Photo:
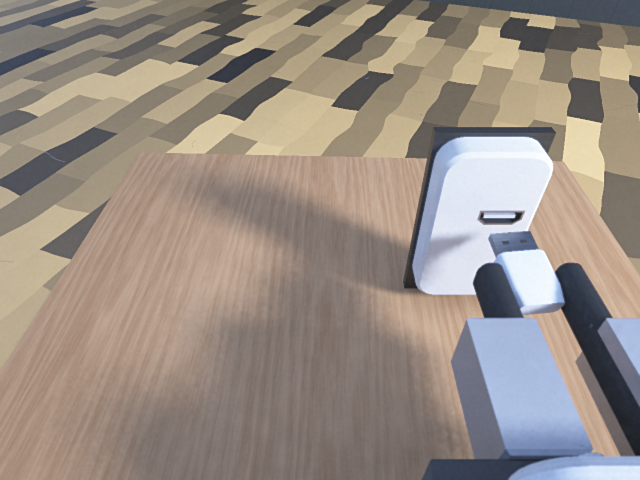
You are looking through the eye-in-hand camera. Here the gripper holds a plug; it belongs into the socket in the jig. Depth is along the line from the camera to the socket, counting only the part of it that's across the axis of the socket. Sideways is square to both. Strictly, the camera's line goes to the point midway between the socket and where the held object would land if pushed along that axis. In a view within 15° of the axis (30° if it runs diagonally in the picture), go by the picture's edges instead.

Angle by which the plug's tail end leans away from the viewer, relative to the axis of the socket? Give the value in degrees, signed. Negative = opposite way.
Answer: 12.6

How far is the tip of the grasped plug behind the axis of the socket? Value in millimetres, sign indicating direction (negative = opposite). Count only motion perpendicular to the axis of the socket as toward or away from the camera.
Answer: -0.2

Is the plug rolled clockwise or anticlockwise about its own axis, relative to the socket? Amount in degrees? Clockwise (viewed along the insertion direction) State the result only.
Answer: 0.0°

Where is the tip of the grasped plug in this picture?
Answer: (507, 235)

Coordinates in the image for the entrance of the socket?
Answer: (500, 217)

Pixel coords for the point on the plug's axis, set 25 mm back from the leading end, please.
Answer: (536, 299)

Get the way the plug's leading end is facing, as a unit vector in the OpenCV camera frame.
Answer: [-0.10, -0.81, 0.58]

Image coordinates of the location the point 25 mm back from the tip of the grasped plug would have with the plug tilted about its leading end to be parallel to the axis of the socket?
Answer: (533, 291)

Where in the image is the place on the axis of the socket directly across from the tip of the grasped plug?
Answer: (508, 235)

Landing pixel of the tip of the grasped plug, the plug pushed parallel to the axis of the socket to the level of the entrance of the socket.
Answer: (499, 217)
